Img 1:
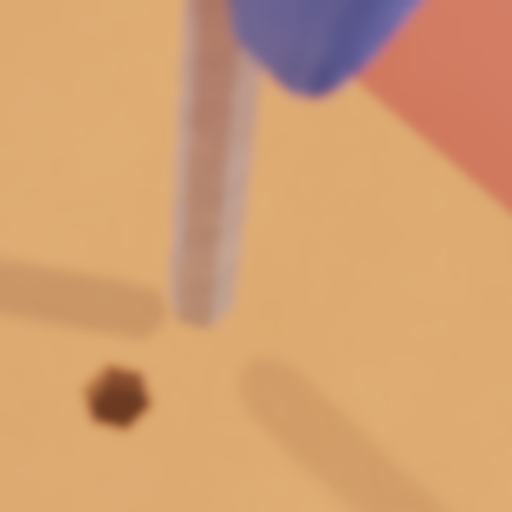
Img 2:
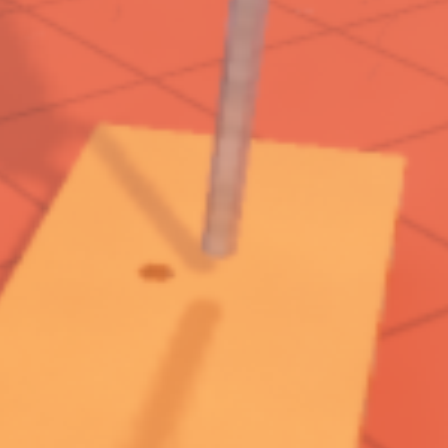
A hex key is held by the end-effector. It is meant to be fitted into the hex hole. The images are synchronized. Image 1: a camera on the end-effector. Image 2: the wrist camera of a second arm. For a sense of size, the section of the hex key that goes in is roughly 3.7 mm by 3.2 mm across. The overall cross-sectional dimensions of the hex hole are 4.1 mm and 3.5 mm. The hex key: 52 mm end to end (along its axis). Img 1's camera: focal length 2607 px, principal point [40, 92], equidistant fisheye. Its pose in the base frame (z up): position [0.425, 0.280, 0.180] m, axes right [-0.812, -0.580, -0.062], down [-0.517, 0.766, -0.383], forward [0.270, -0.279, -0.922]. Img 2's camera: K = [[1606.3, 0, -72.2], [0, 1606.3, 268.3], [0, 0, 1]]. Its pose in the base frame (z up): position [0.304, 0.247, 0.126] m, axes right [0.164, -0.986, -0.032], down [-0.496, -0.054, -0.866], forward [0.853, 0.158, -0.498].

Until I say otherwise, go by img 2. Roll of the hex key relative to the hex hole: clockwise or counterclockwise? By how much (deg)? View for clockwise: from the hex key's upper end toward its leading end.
Clockwise, 1°
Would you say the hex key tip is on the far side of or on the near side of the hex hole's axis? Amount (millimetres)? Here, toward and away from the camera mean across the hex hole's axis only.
Near side, 1.3 mm
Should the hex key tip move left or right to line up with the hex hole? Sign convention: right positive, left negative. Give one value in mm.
-6.3
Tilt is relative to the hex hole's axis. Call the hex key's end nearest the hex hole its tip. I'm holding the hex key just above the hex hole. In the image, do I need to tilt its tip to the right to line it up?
Yes
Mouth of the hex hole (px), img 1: [117, 397]
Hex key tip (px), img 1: [201, 301]
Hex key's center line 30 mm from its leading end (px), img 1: [221, 67]
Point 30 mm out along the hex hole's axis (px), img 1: [93, 212]
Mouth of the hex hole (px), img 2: [155, 272]
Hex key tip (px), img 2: [218, 252]
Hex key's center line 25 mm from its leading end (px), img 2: [246, 23]
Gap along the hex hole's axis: 3.5 mm
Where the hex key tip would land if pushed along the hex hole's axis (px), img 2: [216, 281]
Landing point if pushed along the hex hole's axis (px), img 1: [201, 320]
